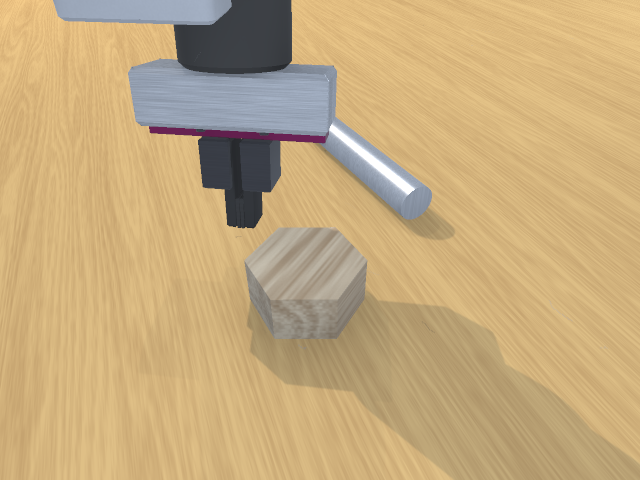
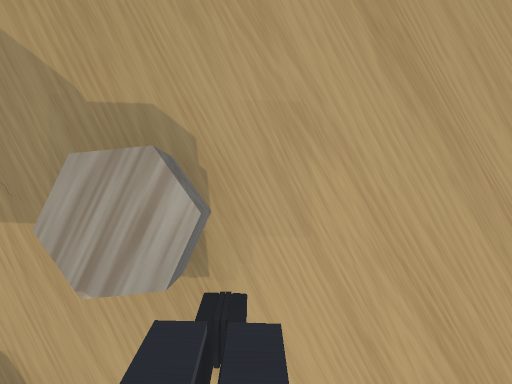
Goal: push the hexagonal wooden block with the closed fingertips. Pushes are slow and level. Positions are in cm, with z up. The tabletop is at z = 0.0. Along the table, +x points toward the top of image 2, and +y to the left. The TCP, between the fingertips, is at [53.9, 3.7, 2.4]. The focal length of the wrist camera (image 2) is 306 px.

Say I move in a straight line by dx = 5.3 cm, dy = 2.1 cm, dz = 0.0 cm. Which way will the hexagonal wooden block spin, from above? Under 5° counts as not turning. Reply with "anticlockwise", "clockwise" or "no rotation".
anticlockwise
